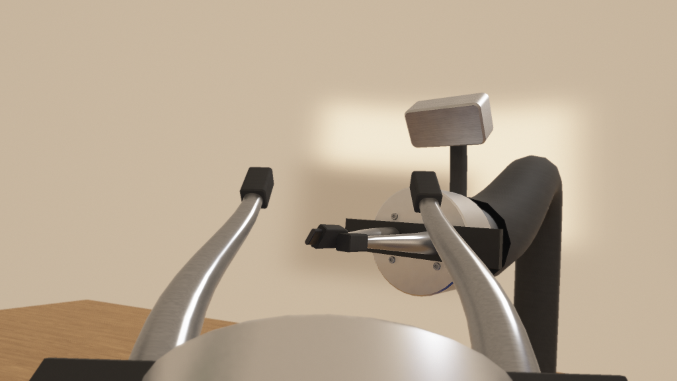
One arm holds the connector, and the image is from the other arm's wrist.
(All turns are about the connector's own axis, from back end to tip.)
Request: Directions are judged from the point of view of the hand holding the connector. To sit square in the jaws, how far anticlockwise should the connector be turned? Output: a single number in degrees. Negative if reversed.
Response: -29

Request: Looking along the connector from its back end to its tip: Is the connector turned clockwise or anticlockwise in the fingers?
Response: anticlockwise

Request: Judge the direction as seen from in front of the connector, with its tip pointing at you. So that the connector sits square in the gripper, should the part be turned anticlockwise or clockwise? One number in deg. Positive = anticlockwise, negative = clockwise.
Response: 29

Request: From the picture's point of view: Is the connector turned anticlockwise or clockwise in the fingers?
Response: clockwise
